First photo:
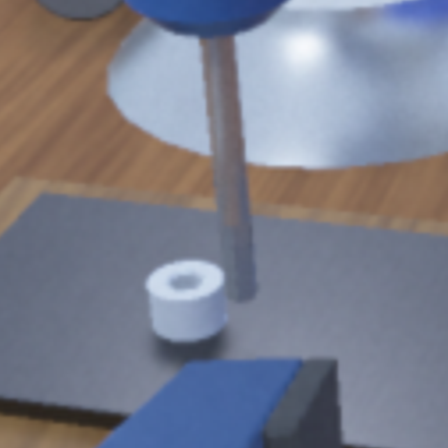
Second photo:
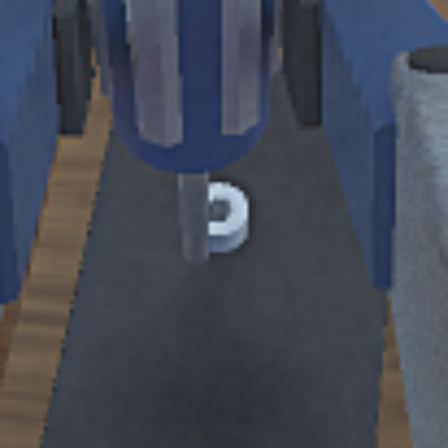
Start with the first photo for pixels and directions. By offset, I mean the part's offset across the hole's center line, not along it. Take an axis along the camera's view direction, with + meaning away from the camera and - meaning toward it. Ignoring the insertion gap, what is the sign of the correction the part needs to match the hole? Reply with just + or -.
+

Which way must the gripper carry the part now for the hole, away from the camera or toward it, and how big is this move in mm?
Away from the camera, 4.9 mm.

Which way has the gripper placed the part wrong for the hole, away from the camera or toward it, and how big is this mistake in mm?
Toward the camera, 4.9 mm.

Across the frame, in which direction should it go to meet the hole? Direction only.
left

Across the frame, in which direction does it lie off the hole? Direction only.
right
